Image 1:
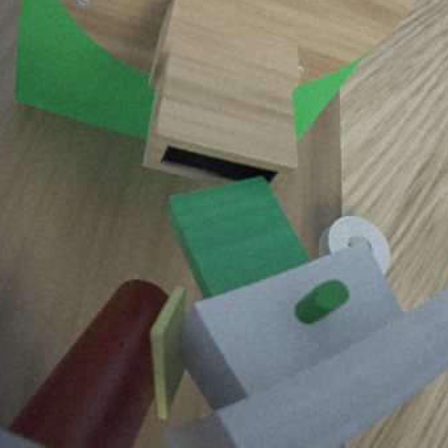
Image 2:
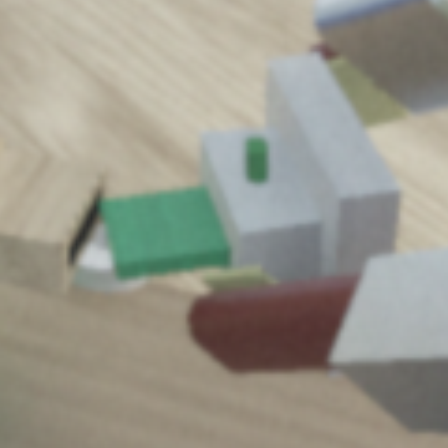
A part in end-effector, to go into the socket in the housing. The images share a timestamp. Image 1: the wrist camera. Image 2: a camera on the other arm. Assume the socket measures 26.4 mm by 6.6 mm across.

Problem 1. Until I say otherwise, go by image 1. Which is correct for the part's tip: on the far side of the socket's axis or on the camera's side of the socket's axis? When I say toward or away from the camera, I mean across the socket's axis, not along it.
Far side

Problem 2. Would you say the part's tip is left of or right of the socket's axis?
Left

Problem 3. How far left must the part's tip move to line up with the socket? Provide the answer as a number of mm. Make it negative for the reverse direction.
-0.9

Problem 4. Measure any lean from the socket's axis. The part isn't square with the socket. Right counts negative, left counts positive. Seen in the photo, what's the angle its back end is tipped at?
-25°

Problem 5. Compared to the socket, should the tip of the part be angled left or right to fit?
Right.

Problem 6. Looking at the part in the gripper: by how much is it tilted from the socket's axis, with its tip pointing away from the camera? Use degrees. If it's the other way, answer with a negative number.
-5

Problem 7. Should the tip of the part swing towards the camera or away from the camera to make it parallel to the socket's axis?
Away

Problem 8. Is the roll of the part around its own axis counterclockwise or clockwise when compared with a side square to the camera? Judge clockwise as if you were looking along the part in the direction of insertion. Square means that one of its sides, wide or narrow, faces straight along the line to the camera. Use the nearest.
Clockwise

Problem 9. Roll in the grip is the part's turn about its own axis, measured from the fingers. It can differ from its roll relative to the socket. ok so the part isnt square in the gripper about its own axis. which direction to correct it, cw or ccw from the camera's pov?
ccw

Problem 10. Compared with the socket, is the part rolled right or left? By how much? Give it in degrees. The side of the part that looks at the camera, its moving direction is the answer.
3° left

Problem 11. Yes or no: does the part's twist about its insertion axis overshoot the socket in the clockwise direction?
No
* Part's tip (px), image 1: (215, 191)
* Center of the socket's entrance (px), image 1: (219, 168)
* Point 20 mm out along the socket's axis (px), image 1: (218, 244)
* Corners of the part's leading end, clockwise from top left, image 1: (170, 195), (261, 176), (254, 187), (166, 207)
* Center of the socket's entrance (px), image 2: (85, 227)
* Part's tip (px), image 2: (107, 239)
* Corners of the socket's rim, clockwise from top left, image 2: (101, 186), (101, 208), (69, 271), (68, 248)
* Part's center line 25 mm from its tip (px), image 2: (211, 225)
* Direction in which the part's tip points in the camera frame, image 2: [-0.99, 0.14, 0.00]
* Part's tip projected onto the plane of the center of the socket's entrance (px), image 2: (85, 236)
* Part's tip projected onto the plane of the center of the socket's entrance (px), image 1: (215, 172)

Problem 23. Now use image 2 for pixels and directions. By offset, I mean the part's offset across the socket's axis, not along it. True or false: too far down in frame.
True

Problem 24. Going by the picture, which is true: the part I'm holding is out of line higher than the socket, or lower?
lower
